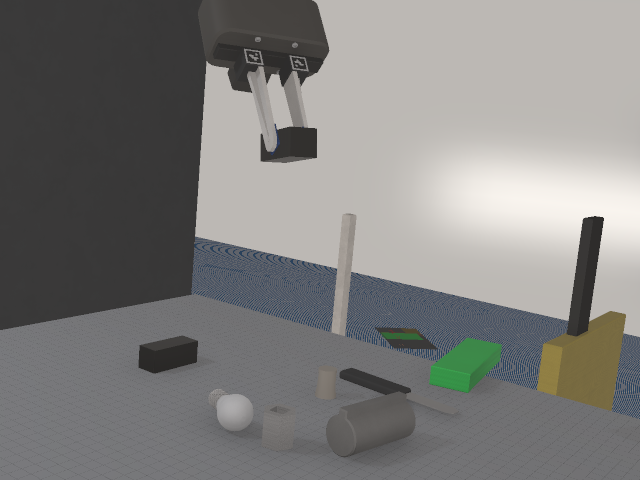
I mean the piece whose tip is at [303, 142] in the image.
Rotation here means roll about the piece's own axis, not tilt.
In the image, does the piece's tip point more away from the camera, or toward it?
Toward
